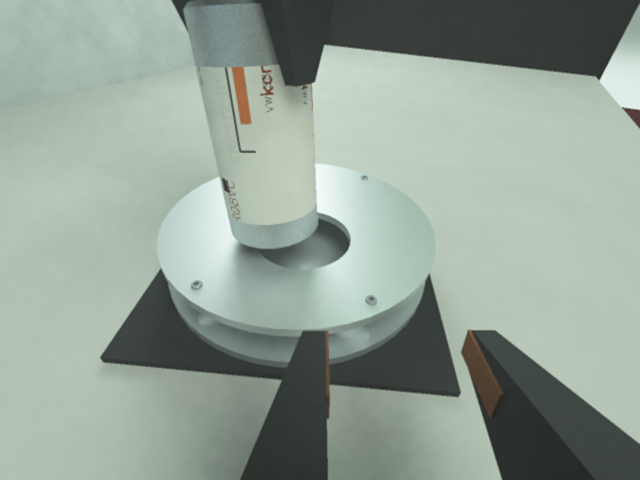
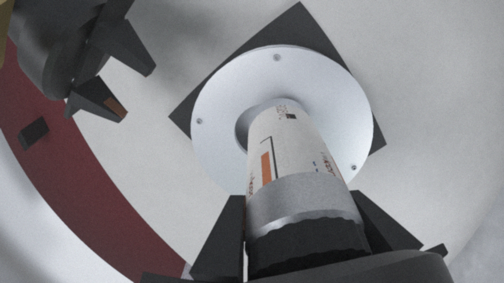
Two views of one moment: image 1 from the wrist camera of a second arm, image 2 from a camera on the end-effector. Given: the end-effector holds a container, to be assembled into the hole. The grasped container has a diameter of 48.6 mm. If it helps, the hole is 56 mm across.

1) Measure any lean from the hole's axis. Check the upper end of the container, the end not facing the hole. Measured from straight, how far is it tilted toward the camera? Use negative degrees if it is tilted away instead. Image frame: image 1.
-5°
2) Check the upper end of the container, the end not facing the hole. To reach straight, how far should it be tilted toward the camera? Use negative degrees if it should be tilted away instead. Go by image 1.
5°
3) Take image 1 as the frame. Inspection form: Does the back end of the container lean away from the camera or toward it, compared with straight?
The back end leans 5° away from the camera.
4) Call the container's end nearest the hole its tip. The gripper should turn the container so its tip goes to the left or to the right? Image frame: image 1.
So the tip goes to the left.
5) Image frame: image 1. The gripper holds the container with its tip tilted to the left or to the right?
The tip is tilted to the right.
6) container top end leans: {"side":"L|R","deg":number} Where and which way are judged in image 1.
{"side":"L","deg":4}
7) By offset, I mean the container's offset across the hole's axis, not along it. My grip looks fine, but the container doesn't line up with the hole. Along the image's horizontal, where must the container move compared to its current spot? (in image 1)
To the right of it.
